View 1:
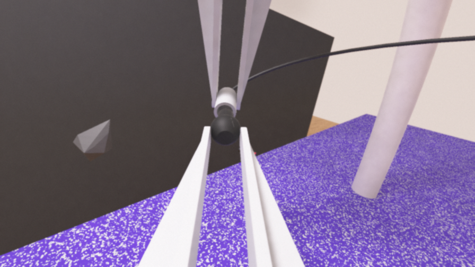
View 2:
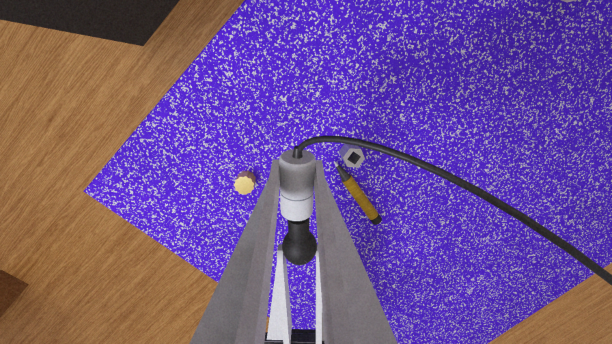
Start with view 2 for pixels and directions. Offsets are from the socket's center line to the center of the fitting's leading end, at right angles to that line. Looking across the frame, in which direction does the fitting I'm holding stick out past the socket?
To the right.
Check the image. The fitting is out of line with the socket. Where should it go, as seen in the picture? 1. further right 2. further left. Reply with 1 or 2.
2
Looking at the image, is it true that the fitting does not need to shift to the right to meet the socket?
Yes
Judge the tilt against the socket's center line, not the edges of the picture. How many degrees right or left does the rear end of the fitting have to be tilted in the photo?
2.8° left.
